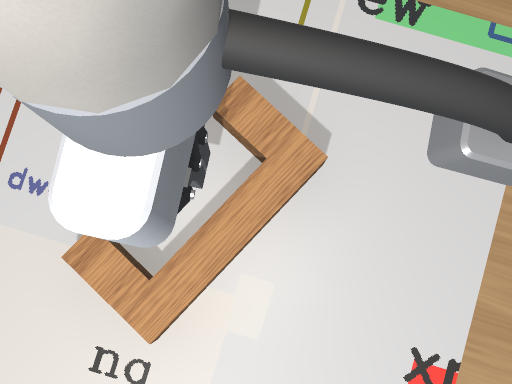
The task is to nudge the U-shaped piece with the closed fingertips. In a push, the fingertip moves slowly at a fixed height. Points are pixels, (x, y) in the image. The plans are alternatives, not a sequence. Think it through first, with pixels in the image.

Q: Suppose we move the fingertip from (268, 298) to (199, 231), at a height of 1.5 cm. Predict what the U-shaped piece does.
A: Center of mass: (209, 219)
Looking along the push, its line passes 0.9 cm left of the center of mass.
Pushing on the left turns it clockwise.
Answer: It slides, and turns clockwise by about 10° (seen from above).

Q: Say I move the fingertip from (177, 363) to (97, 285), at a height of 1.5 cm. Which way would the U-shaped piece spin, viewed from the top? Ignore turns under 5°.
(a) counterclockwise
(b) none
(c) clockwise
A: Center of mass: (209, 219)
Looking along the push, its line passes 7.5 cm left of the center of mass.
Pushing on the left turns it clockwise.
Answer: c

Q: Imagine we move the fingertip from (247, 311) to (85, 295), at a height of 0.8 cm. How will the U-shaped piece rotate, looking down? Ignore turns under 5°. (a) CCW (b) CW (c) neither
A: Center of mass: (209, 219)
Looking along the push, its line passes 5.3 cm left of the center of mass.
Pushing on the left turns it clockwise.
Answer: b

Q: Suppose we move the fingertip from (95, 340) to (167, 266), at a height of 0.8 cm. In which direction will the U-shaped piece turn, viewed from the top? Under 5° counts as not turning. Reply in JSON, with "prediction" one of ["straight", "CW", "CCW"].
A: Center of mass: (209, 219)
The line of the push goes through the center of mass.
That leaves almost no lever to turn it.
Answer: {"prediction": "straight"}

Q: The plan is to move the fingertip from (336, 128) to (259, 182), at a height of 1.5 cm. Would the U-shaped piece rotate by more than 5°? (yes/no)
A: Center of mass: (209, 219)
Looking along the push, its line passes 0.1 cm right of the center of mass.
That leaves almost no lever to turn it.
Answer: no

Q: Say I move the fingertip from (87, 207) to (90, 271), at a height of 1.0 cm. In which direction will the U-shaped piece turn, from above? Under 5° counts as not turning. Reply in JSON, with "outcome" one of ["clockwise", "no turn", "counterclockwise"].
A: Center of mass: (209, 219)
Looking along the push, its line passes 7.5 cm right of the center of mass.
Pushing on the right turns it counterclockwise.
Answer: {"outcome": "counterclockwise"}
